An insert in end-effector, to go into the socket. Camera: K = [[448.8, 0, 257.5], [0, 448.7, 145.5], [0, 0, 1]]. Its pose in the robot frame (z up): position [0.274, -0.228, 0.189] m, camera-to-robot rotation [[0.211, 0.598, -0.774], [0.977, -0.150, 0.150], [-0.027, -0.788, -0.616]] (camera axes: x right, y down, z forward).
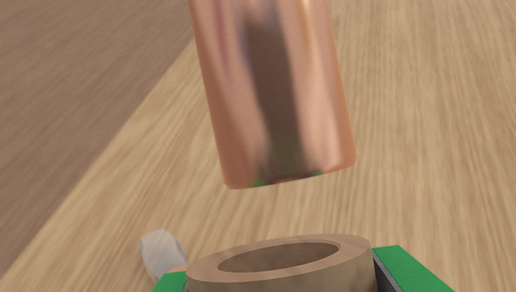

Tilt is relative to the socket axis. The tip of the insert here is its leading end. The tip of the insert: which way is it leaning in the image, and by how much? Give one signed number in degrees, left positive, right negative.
-2.2°

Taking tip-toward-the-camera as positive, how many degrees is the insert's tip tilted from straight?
-2.2 degrees

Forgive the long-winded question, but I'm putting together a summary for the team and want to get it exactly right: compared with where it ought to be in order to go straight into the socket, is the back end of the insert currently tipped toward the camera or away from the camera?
Toward

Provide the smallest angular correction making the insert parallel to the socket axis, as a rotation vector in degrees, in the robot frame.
[-2, -2, -2]

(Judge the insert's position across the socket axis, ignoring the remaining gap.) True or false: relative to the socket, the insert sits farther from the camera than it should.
False

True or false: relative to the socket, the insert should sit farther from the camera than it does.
True

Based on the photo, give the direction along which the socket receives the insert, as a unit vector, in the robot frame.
[0.65, 0.00, -0.76]

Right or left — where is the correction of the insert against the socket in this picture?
Left

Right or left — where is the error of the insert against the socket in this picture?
Right
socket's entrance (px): (277, 254)
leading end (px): (291, 175)
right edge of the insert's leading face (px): (354, 162)
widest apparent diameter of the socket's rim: 122 px
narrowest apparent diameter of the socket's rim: 26 px
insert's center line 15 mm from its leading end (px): (266, 54)
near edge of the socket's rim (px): (277, 268)
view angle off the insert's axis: 85.5°
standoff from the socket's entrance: 11.9 mm
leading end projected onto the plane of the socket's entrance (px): (306, 272)
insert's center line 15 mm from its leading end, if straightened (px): (271, 54)
